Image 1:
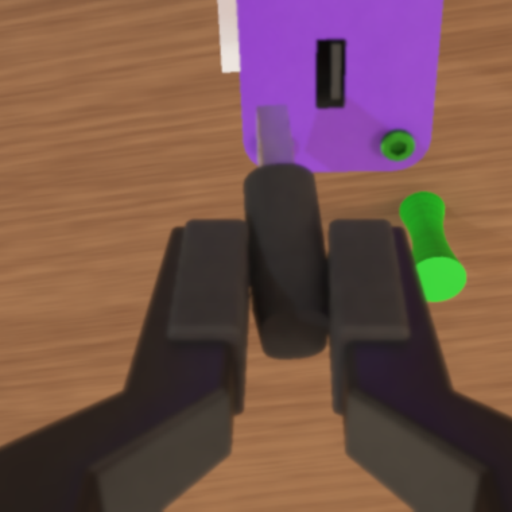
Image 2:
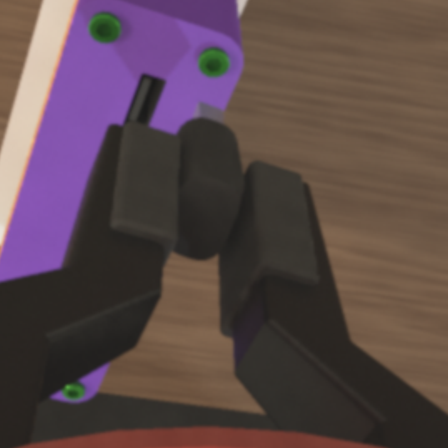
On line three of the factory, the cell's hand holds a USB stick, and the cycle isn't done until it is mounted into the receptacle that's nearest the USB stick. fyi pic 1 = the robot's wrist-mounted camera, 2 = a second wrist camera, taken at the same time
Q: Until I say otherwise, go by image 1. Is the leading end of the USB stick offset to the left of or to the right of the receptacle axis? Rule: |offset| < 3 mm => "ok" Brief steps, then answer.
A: Tip at (271, 132), receptacle at (330, 74)
Gap along the axis ≈ 11.2 mm
Pushed straight in, it lands at (272, 96)
Its miss has a component of 58.5 px left
Scale that way ≈ 6.28 px/mm
Offset = 58.5 / 6.28 = 9.3 mm
Final answer: left
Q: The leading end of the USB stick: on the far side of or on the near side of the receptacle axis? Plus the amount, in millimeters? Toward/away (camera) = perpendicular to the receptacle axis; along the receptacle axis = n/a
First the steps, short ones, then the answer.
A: Image 1: tip at (271, 132), receptacle at (330, 74)
Image 2: tip at (198, 136), receptacle at (144, 103)
Let g be the gap along the axis, d the offset away from image 1's camera, and s the offset to the right in image 1
s ≈ -9.3 mm
In image 1 it looks 7.7 mm out along the axis: 0.45 g + 0.89 d + 0.07 s = 7.7
In image 2 it looks 4.7 mm out along the axis: 0.54 g - 0.82 d - 0.18 s = 4.7
Solving: g = 11.2 mm, d = 3.7 mm
Final answer: far side, 3.7 mm
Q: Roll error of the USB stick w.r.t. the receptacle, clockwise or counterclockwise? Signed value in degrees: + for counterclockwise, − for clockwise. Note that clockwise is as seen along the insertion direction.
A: -1
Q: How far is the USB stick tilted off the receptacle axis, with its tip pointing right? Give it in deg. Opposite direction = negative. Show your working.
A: Tip at (271, 132)
30 mm back along its center line: (291, 302)
If it were straight, that would be at (267, 258)
The difference has a component of 20.7 px right
At about 8.02 px/mm, that's 20.7 / 8.02 = 2.6 mm
Its rear end leans asin(2.6 / 30) = 5° that way, so its tip points left
Final answer: -5
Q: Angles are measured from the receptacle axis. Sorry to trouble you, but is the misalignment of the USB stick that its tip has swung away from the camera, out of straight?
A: No
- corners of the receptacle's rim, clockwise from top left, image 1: (315, 38), (346, 38), (345, 108), (315, 108)
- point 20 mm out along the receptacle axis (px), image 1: (336, 140)
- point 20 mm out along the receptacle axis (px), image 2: (137, 169)
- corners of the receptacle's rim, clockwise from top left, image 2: (142, 72), (167, 80), (146, 133), (121, 125)
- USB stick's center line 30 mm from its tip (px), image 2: (200, 204)
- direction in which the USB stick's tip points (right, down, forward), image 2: [-0.01, -0.29, 0.96]
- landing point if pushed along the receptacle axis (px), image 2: (198, 101)
